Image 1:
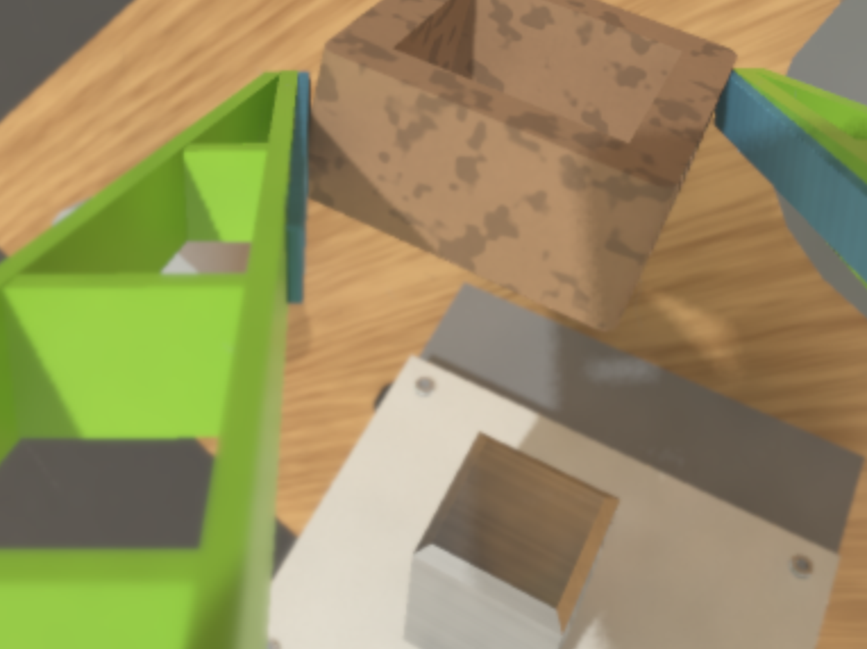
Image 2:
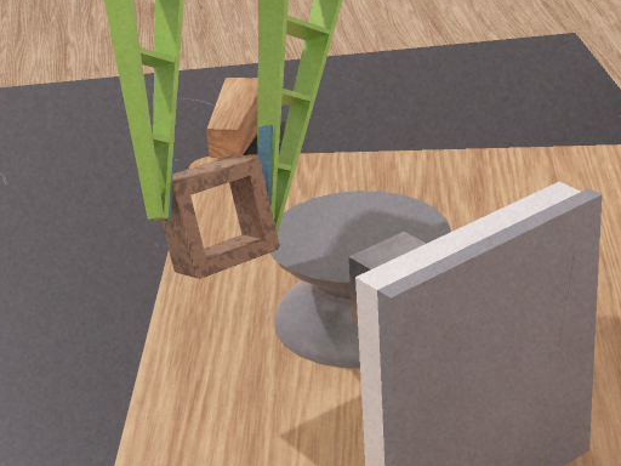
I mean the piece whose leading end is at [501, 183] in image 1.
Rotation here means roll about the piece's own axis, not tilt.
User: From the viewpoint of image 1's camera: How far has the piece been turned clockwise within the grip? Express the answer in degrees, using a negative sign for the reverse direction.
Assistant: 27
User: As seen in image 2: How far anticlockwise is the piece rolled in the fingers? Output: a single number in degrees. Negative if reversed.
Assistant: 27
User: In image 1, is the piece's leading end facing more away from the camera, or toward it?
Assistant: away
